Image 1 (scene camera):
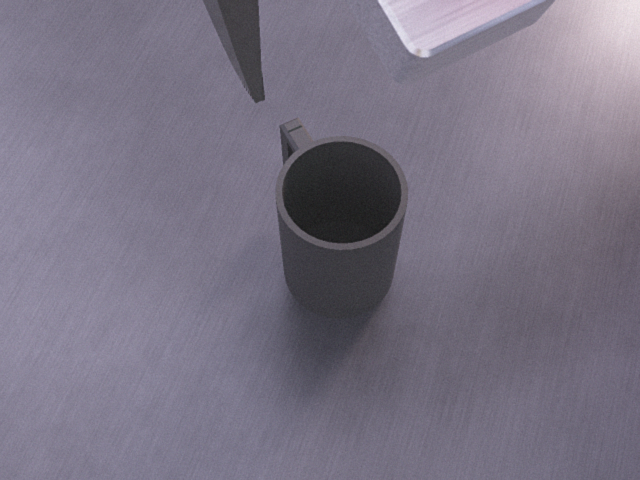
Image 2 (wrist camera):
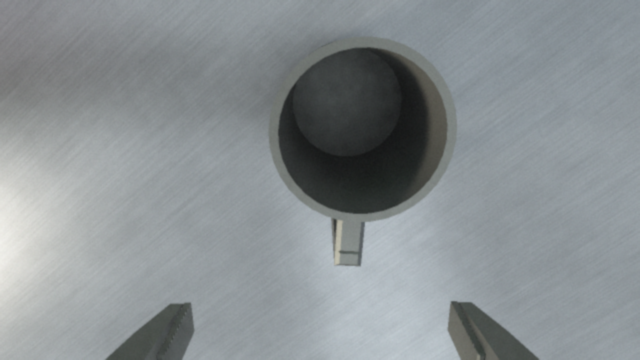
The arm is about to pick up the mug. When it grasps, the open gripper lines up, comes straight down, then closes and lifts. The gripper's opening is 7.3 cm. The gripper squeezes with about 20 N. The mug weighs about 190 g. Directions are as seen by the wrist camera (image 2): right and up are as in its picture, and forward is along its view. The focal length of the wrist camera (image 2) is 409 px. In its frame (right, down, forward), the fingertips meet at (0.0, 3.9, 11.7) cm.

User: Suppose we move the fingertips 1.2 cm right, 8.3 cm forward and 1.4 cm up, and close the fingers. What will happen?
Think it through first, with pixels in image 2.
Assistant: Open fingertips: (271, 230) and (420, 230)
Their height above the table: 5.7 cm
Way in: clear.
The fingers overlap it by 2.3 cm from their tips.
Width at the pads: 1.2 cm
Once gripped, the pads press on it head-on.
Weight: about 190 g
Center of mass: (350, 126), 4.8 cm horizontally from the middle of where it's gripped
The pads can hold that.
Answer: It's held firmly, and lifts cleanly.
